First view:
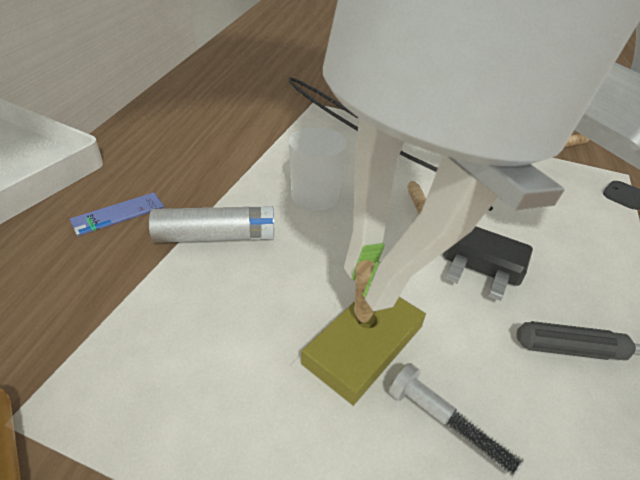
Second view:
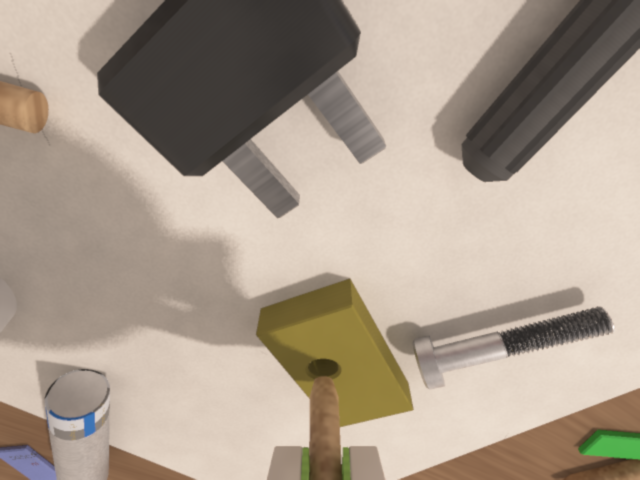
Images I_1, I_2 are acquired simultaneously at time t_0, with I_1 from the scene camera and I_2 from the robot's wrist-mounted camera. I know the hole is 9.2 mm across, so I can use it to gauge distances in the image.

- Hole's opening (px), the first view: (367, 318)
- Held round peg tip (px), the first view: (363, 317)
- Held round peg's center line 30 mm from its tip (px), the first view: (366, 273)
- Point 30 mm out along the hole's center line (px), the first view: (376, 272)
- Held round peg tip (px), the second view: (323, 381)
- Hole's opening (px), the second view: (323, 370)
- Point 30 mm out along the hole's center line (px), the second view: (322, 479)
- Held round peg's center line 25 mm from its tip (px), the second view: (325, 475)
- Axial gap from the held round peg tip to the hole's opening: 2.2 mm
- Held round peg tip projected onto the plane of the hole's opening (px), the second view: (323, 374)
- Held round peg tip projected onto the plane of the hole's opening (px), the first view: (363, 320)
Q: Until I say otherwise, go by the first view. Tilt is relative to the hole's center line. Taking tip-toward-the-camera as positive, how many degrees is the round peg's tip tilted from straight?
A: -5 degrees
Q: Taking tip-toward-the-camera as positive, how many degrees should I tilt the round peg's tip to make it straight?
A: 5 degrees
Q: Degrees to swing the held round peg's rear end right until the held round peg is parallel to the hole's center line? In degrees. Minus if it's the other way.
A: 4
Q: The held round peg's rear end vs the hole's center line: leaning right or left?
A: Left
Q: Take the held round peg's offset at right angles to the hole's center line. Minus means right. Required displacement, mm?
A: -1.8 mm
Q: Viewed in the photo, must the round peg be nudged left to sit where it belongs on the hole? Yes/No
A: No
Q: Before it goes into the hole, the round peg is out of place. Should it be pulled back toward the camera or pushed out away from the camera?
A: Pushed out
